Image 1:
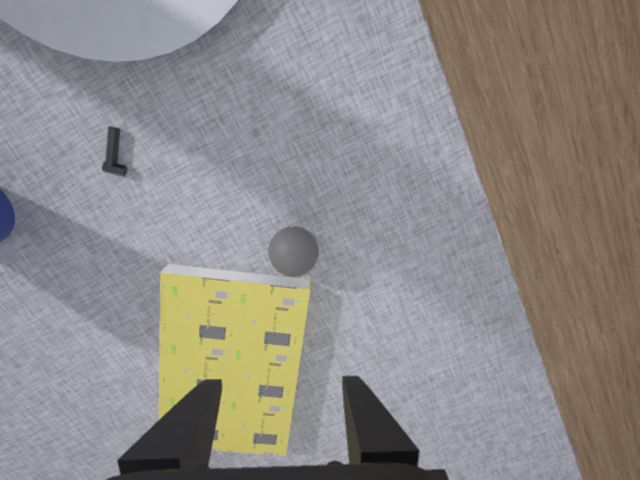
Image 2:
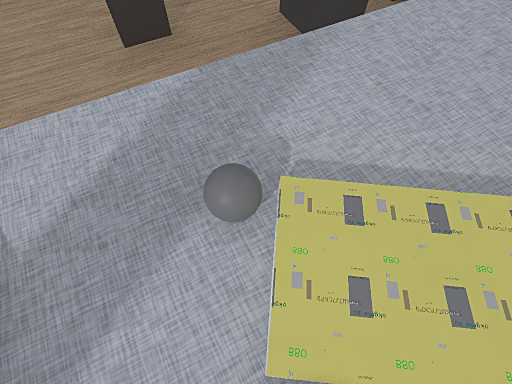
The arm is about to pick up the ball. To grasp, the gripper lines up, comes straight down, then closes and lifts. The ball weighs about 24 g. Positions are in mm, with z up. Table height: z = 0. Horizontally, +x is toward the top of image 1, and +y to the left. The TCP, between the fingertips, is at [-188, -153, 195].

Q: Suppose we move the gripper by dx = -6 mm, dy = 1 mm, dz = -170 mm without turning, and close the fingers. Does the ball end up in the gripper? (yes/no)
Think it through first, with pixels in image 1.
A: Open fingertips: [263, 252] and [322, 251]
Their height above the table: 25 mm
Way in: clear.
The fingers overlap it by 17 mm from their tips.
Width at the pads: 40 mm
Once gripped, the pads press on it about 10° from head-on.
Weight: about 24 g
Center of mass: [293, 251], 1 mm horizontally from the middle of where it's gripped
The pads can hold that.
Answer: yes

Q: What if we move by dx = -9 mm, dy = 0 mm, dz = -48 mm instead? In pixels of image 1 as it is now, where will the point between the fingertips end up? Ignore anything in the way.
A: [287, 335]

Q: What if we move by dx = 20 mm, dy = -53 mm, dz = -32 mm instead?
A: [395, 299]
